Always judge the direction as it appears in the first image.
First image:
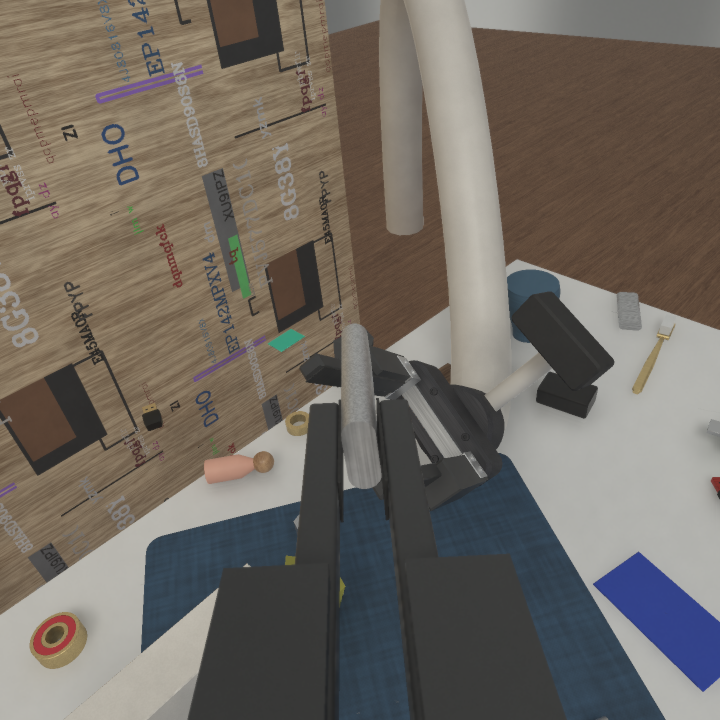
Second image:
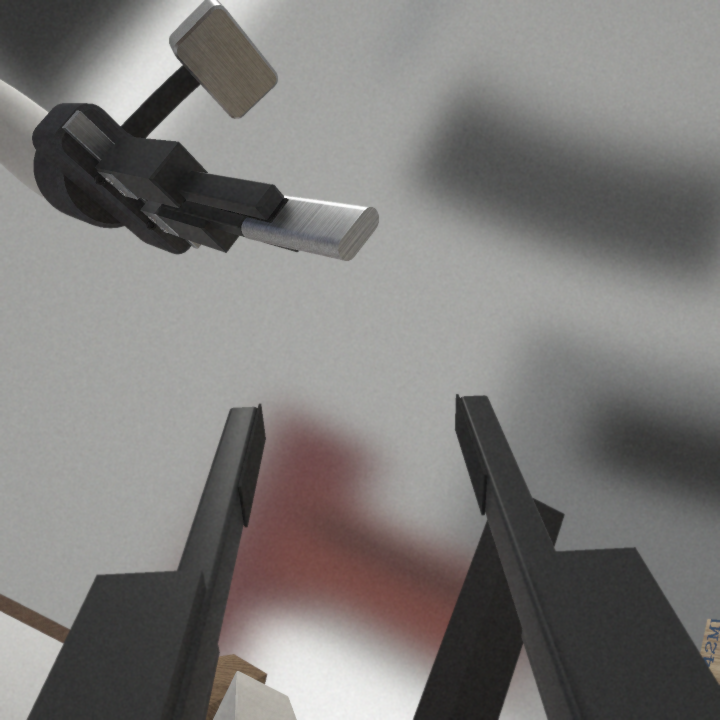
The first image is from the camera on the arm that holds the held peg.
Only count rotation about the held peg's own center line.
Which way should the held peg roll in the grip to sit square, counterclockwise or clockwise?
Clockwise
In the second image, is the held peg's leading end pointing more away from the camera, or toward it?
Toward
